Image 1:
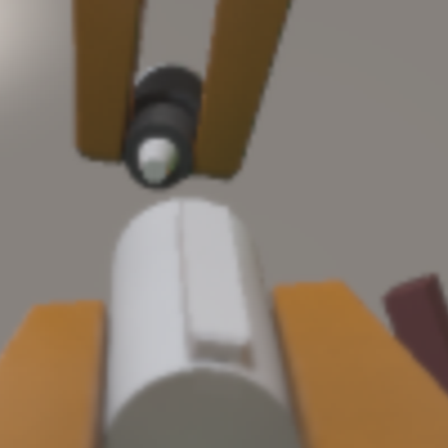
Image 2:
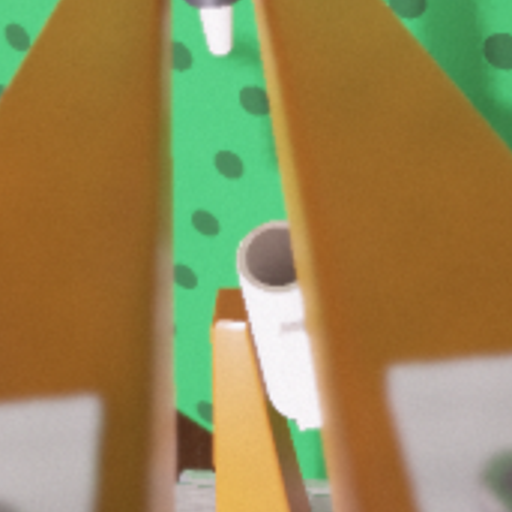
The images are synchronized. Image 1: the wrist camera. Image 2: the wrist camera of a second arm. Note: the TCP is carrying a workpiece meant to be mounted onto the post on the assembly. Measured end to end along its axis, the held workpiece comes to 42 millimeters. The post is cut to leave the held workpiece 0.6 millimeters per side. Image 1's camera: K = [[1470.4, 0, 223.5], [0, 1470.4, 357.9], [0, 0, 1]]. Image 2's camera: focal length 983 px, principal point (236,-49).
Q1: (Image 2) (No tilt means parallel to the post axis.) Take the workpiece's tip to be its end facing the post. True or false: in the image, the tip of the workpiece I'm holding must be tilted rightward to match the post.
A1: True

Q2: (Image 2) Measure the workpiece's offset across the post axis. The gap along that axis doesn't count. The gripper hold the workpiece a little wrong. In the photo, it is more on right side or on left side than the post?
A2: Right side

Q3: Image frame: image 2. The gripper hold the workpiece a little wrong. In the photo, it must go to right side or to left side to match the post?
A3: Left side

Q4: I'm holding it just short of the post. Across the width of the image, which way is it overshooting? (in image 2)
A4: To the right.

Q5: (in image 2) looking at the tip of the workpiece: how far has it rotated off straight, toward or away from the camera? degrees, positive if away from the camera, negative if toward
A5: -5°
